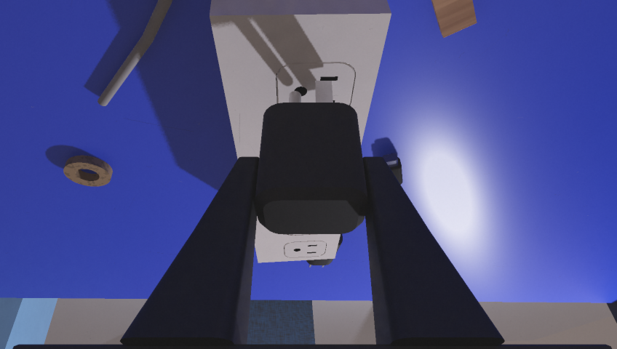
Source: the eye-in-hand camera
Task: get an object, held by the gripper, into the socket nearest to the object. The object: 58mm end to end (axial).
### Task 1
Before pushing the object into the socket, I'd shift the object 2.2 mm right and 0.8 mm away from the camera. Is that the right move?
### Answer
No. Tilt the object's back end 3° right and 4° away from the camera, pivoting on its tip. Then make that move, and guide it straight in.

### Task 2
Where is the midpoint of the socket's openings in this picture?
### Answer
(315,91)

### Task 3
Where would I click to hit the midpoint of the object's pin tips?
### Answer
(309,94)

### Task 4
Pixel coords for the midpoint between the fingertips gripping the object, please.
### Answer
(310,162)

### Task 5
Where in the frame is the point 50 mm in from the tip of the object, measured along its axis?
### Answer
(311,197)

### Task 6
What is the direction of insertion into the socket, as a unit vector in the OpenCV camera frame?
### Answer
[-0.07, -0.82, 0.57]

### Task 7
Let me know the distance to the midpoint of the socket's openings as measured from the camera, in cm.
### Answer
15.7 cm

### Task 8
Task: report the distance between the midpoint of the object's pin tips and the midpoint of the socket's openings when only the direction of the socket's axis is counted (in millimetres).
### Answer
2.6 mm

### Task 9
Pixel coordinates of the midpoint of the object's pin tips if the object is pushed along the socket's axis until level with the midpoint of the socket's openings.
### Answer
(309,90)

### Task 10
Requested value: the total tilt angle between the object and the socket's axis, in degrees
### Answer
6°
